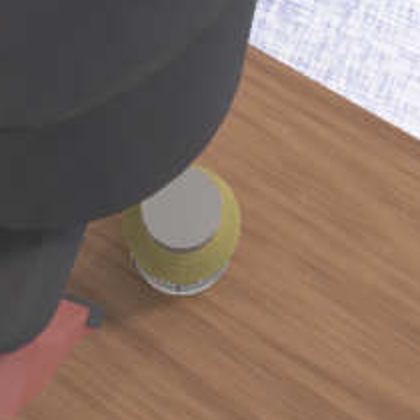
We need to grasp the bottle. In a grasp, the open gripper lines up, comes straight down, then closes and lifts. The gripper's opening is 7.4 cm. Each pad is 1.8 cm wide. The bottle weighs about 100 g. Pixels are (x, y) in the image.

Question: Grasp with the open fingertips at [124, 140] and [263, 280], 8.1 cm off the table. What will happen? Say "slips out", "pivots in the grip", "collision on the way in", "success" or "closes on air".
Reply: success
